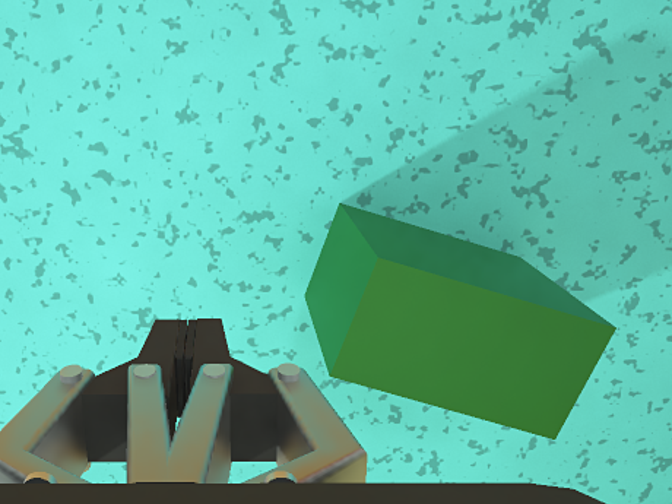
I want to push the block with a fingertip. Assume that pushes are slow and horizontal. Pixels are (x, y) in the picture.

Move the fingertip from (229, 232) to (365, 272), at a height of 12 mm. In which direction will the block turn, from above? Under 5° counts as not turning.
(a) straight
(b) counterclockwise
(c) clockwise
a
